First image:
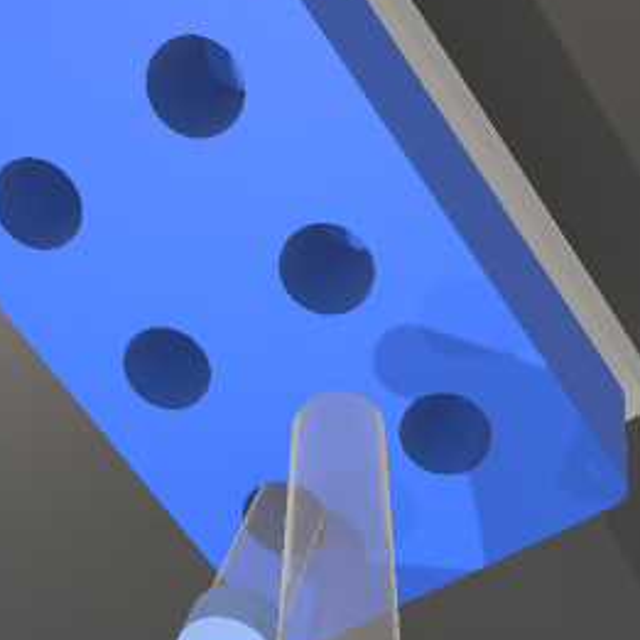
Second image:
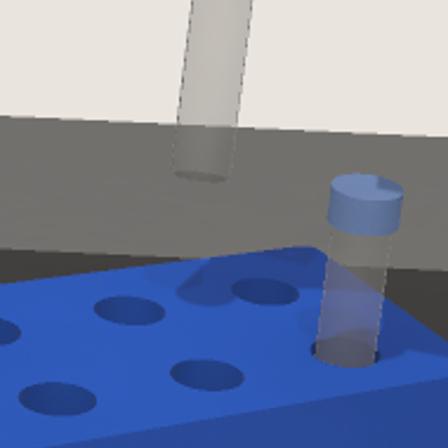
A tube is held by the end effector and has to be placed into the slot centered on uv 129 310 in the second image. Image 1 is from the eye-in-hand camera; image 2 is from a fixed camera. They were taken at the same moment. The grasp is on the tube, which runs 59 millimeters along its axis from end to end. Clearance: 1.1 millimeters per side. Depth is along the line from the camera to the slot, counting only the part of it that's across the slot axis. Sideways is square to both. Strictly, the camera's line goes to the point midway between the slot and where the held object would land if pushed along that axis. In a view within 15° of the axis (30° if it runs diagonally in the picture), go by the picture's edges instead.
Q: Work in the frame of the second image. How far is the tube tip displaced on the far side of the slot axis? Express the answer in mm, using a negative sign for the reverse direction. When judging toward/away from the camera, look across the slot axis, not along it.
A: 5.8

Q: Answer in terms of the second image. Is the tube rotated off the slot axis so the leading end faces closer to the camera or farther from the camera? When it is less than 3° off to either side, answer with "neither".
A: Closer

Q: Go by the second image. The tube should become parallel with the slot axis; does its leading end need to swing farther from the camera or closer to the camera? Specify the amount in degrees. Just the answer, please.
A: Farther, 11°

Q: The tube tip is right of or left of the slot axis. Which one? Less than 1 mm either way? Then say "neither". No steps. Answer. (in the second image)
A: Right

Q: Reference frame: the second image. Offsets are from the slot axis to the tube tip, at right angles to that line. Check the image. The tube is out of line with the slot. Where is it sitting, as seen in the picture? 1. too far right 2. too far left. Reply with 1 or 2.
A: 1

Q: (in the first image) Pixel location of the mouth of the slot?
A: (326, 269)

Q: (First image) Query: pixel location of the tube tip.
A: (338, 427)

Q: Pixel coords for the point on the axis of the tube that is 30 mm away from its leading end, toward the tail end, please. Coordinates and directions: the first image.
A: (338, 577)

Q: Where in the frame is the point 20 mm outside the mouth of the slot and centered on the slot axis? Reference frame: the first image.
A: (292, 330)

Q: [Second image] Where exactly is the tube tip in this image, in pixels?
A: (200, 176)

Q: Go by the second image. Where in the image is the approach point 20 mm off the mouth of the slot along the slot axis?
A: (140, 210)

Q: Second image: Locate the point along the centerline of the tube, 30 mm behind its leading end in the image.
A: (220, 16)

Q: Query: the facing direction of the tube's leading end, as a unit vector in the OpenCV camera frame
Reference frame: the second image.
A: [-0.15, 0.98, 0.15]

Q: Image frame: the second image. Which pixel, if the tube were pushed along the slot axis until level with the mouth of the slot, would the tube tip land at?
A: (186, 303)

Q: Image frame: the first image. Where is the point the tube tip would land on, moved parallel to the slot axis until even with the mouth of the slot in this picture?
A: (374, 338)
